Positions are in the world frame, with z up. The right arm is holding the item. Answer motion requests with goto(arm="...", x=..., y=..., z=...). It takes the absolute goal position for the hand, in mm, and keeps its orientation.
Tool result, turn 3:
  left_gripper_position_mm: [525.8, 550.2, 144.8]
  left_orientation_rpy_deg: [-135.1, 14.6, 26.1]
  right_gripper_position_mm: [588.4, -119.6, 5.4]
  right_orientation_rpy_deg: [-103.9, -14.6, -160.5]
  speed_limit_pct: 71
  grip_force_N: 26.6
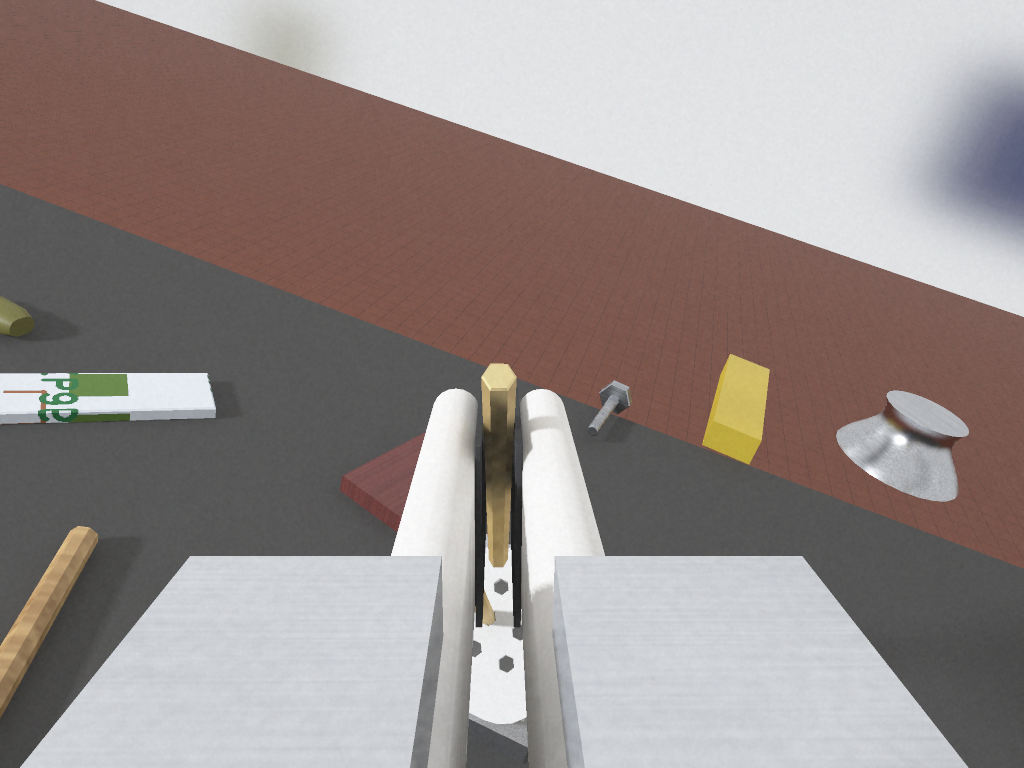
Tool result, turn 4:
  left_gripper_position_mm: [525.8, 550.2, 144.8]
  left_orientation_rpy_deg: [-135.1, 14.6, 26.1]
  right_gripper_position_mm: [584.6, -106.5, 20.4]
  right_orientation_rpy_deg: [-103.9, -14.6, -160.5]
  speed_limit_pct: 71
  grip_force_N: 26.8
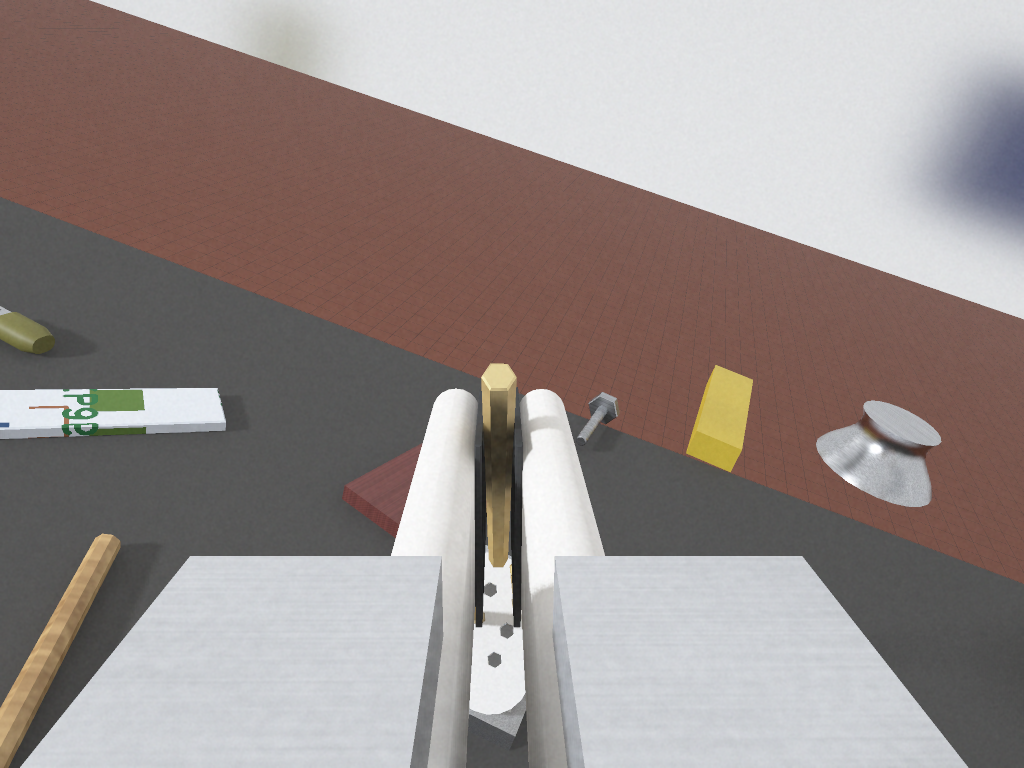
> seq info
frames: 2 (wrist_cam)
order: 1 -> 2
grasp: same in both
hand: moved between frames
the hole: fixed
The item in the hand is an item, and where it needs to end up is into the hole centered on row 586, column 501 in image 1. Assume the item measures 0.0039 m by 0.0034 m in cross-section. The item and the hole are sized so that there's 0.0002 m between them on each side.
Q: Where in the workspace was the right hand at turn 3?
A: [588.4, -119.6, 5.4]
